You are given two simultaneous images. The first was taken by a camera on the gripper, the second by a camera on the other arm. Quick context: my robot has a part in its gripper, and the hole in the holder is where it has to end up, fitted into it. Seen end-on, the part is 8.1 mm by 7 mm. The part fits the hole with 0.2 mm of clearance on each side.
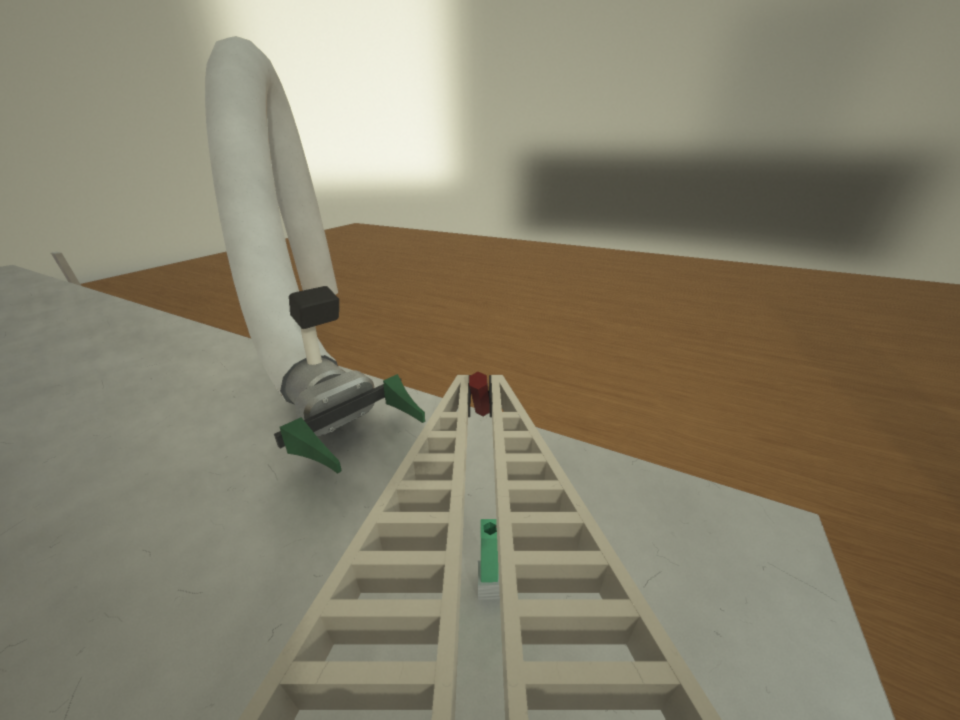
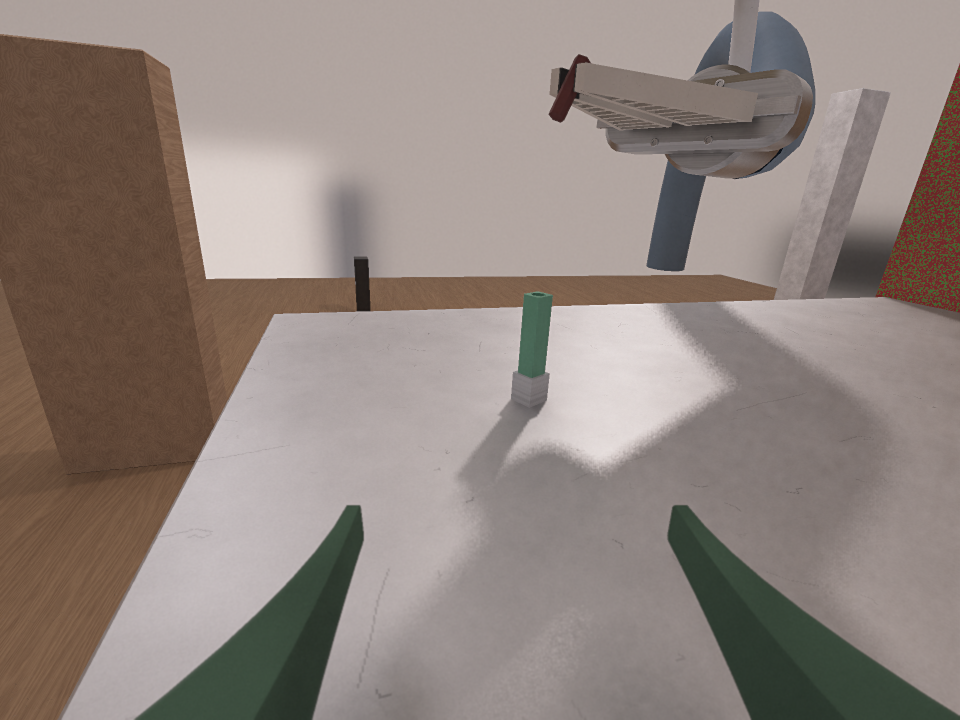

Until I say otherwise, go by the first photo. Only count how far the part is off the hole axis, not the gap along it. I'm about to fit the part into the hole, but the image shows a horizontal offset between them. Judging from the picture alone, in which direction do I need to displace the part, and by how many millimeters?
Right, 4 mm.
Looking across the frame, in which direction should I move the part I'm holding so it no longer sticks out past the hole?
To the right.
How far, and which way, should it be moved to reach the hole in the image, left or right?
4 mm right
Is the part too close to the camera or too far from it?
Too far
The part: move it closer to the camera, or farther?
Closer
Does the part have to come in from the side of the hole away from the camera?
Yes
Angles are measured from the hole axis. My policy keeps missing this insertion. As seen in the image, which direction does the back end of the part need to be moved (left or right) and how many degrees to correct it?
Right, 4 degrees
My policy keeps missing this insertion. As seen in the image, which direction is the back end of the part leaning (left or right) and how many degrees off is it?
Left, 4 degrees
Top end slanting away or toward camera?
toward
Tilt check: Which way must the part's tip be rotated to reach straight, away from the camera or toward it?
The tip must be rotated 27° toward the camera.
